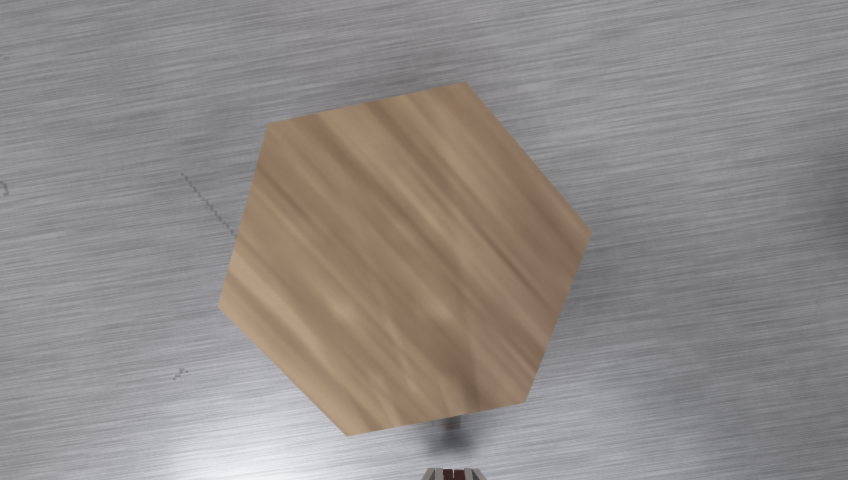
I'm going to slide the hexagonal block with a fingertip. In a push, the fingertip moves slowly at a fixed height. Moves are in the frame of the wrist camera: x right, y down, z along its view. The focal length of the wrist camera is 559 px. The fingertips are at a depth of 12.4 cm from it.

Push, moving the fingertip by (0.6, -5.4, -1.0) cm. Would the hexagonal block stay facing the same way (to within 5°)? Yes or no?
No

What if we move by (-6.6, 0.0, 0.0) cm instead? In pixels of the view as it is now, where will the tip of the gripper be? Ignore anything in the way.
(154, 478)
